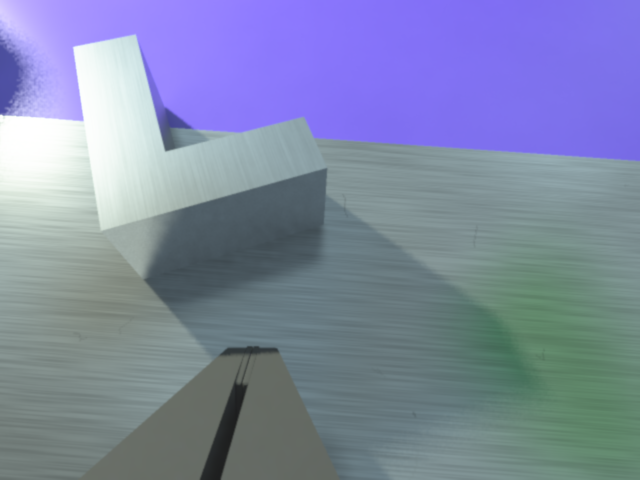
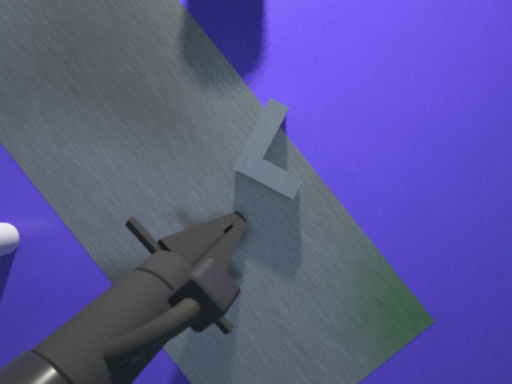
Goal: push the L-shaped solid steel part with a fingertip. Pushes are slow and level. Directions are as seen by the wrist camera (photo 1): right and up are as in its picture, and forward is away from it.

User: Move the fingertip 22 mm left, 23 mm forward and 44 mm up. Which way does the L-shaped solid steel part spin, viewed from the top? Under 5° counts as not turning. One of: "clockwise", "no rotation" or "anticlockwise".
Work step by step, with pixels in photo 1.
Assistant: The push goes from (253, 372) to (201, 228).
In photo 1, it goes mostly up.
The center of mass is at (179, 167). Projected to the push's height, it's at (187, 185).
The push's line passes through the center of mass.
Pushing up, through the center of mass, slides it with almost no turn.
Answer: no rotation
